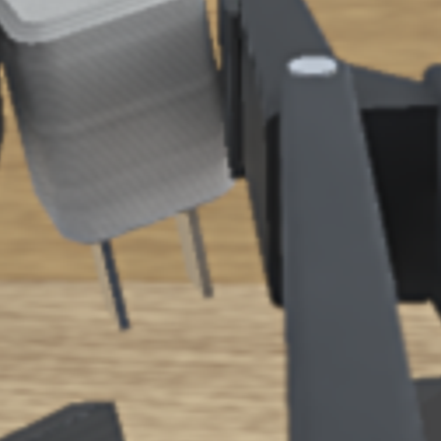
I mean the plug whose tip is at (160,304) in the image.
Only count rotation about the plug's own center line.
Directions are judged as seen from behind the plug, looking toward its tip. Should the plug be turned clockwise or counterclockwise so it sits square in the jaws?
clockwise

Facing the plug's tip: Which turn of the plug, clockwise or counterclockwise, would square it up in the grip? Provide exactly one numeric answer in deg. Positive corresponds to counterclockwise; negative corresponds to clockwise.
20

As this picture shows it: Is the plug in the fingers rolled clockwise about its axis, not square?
no
